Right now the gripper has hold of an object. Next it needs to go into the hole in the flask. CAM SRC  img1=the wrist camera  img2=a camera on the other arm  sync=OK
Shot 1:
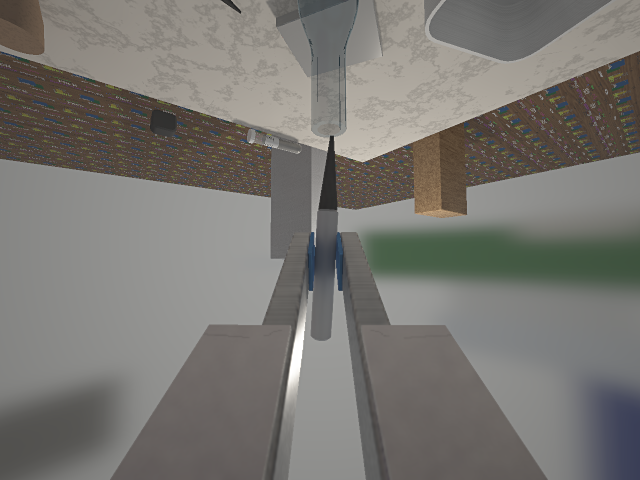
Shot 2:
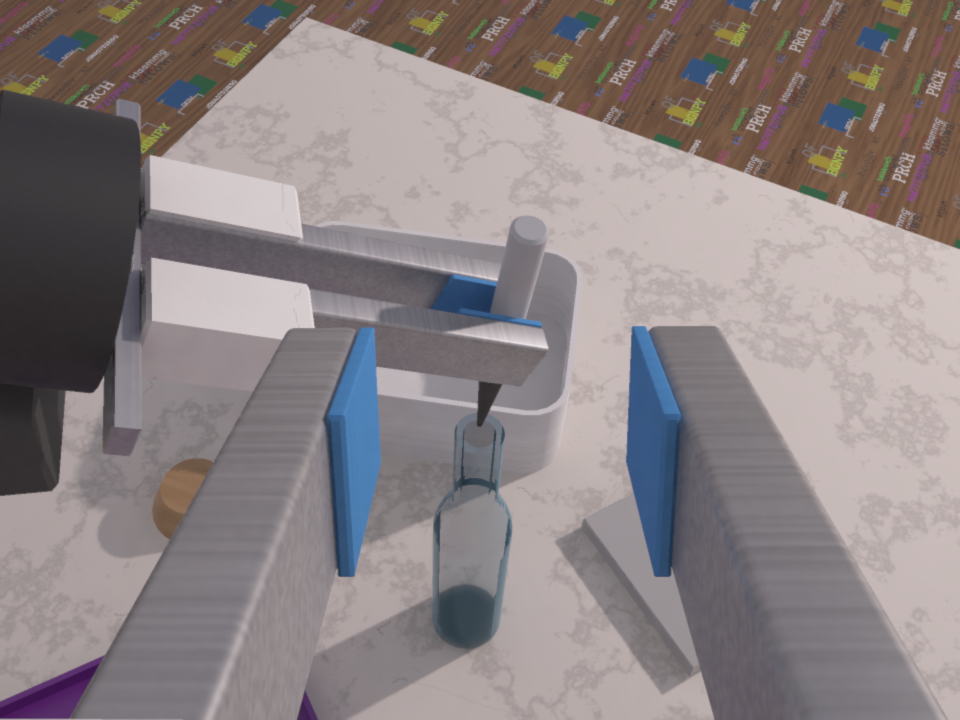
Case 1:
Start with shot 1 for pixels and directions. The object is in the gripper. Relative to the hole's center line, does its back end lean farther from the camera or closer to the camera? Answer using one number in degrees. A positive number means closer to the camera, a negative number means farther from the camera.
-4.7
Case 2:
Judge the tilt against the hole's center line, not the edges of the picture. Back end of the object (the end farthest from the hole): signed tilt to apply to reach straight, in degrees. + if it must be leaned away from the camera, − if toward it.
-4.7°
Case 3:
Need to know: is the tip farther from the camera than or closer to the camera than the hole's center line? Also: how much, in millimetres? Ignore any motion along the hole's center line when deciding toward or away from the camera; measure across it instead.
0.1 mm farther
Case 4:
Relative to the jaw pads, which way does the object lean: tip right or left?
right
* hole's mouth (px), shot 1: x=328, y=129
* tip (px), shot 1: x=332, y=136
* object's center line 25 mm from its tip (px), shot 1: x=329, y=190
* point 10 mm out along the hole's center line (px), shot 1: x=328, y=150
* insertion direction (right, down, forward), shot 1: [0.00, -1.00, 0.06]
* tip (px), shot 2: x=479, y=424
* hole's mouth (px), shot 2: x=479, y=433
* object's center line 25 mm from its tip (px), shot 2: x=490, y=381
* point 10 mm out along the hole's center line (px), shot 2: x=480, y=416
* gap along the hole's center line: 3.0 mm
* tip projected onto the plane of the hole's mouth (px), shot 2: x=479, y=429
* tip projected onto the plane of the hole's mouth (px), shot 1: x=331, y=129
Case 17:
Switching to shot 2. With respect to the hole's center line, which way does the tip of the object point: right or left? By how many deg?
5.5° left
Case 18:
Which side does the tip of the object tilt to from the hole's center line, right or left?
left
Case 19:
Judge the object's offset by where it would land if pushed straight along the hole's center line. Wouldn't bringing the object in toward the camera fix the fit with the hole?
Yes
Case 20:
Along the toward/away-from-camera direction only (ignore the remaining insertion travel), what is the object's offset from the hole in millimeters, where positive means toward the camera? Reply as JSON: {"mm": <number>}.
{"mm": -1.4}
